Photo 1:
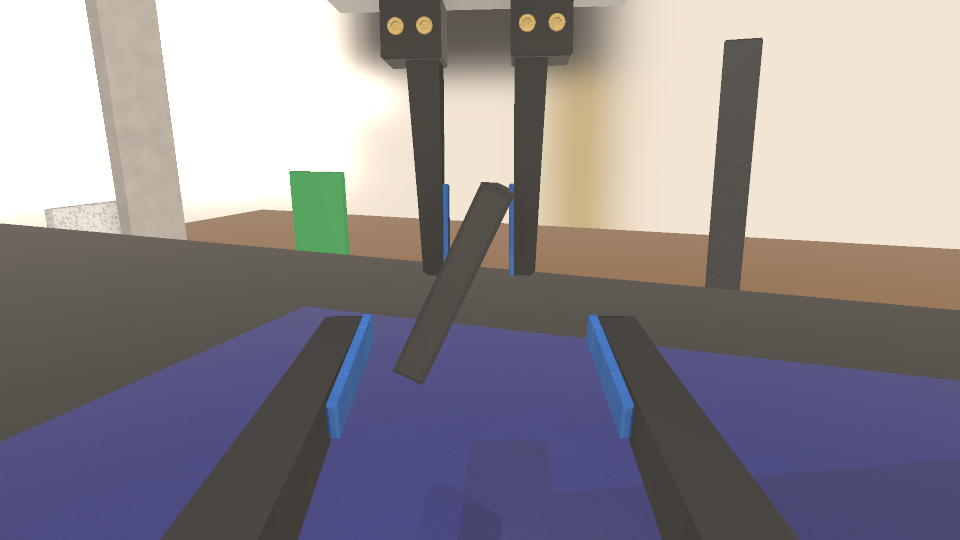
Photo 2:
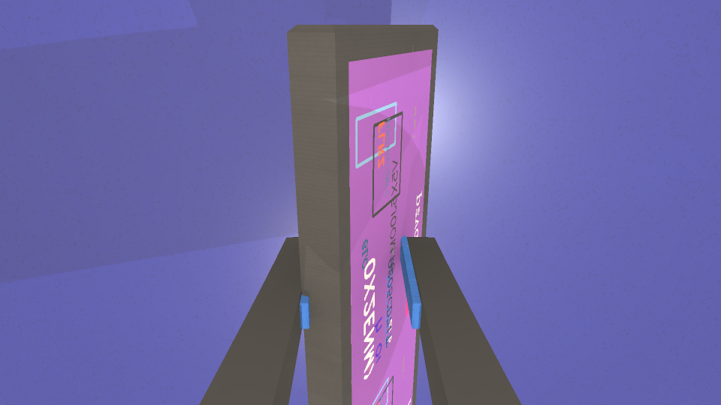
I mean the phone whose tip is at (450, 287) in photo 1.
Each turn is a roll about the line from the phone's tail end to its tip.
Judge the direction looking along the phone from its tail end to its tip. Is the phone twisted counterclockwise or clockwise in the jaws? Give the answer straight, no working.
counterclockwise
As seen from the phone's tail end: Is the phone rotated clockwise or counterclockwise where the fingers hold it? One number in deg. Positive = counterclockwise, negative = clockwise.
26
